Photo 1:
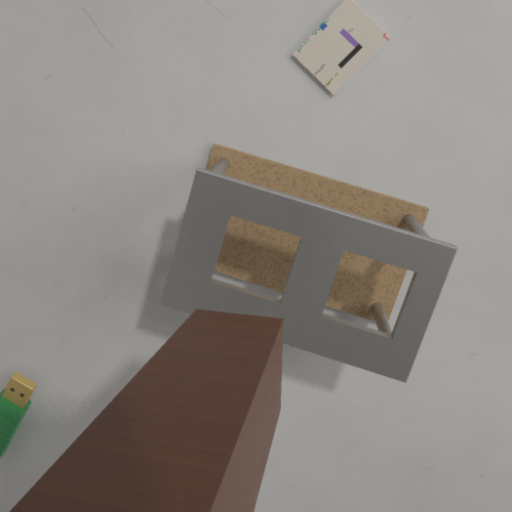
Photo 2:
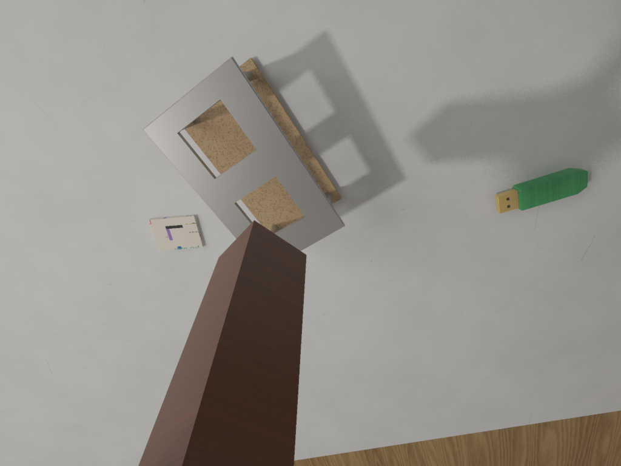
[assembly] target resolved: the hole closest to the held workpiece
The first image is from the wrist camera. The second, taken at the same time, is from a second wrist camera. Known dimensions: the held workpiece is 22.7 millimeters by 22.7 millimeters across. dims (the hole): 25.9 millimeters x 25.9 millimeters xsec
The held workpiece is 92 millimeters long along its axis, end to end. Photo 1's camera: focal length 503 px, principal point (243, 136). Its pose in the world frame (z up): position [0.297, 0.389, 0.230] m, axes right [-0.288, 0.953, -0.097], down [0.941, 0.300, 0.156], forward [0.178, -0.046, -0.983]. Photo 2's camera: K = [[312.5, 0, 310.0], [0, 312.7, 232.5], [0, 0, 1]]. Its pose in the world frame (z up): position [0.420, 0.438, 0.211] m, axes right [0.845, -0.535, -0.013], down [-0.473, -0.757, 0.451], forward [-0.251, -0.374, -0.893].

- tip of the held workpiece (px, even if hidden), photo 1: (238, 356)
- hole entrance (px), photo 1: (255, 259)
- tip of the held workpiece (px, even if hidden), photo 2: (262, 254)
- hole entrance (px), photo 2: (270, 210)
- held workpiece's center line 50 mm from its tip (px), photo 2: (231, 394)
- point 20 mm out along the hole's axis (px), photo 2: (264, 227)
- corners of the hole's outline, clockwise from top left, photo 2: (234, 203), (275, 176), (305, 217), (265, 241)
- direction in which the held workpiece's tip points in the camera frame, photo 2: [0.03, -0.62, 0.79]
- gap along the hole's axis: 50 mm
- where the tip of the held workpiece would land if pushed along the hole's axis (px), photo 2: (277, 203)
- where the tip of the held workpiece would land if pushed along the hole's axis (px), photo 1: (253, 274)
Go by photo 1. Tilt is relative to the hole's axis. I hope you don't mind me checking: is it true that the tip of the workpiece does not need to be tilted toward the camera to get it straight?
No
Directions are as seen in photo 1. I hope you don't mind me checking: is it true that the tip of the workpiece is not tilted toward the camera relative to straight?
Yes
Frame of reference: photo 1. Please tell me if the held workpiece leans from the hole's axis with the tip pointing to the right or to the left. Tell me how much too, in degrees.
right, 8°
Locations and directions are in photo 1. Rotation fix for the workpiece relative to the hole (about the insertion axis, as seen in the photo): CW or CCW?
CW
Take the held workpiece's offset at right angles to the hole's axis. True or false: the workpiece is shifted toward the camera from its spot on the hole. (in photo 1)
False
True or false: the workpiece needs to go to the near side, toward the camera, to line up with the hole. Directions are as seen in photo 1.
True
